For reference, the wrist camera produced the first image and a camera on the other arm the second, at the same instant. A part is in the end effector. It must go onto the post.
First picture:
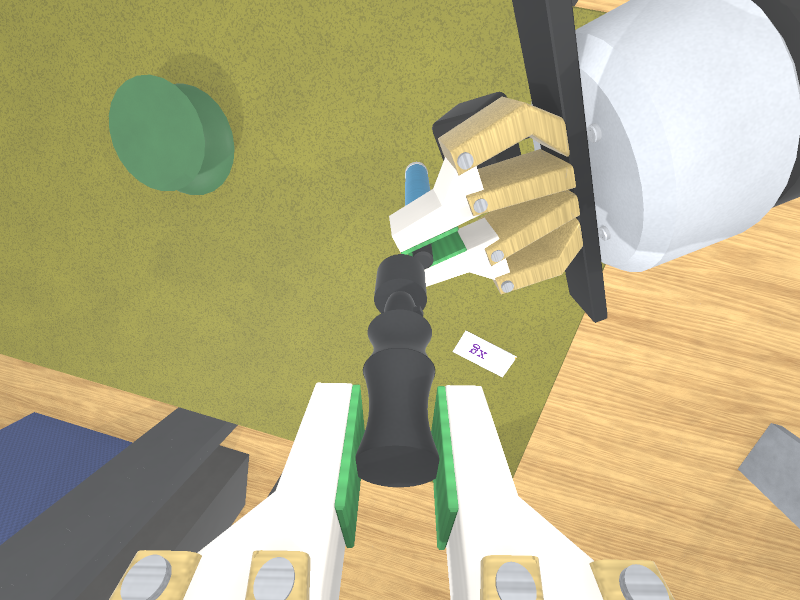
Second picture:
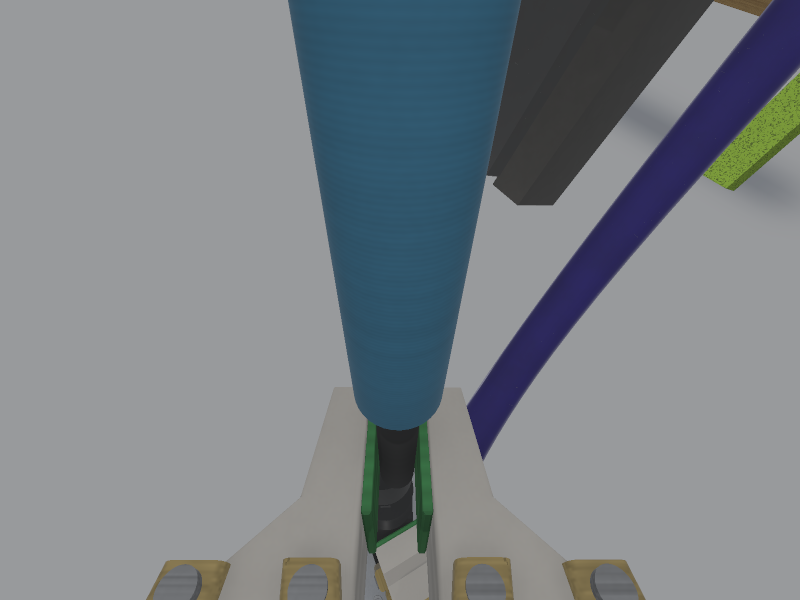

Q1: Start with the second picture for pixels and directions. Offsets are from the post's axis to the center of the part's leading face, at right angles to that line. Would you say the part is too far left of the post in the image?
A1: Yes
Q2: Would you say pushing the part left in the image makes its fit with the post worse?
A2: Yes
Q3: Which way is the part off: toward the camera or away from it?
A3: Away from the camera, 7 mm.
